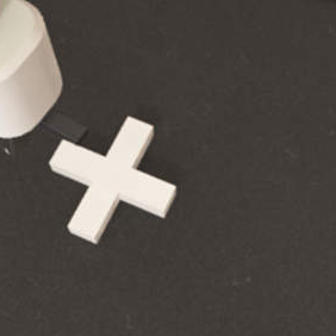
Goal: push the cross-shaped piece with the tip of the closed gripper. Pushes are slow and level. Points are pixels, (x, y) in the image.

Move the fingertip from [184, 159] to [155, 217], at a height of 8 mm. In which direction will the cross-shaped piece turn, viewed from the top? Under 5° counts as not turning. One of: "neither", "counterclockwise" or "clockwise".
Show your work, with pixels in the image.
In the image, it goes mostly down.
The center of mass is at [112, 178].
The push's line passes right of the center of mass.
Pushing down, right of the center of mass, turns it clockwise.
Answer: clockwise
